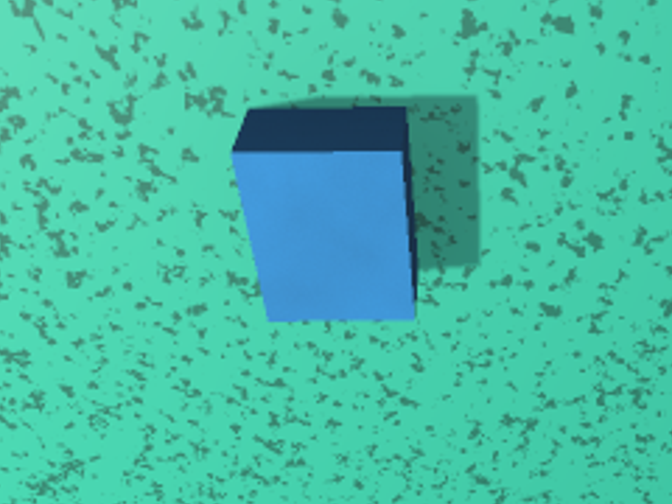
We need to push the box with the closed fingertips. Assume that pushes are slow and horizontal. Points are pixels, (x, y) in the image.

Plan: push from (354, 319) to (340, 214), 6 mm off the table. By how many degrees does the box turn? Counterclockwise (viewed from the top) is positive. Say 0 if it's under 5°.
0

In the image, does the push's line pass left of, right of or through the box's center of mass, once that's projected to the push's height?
Through it
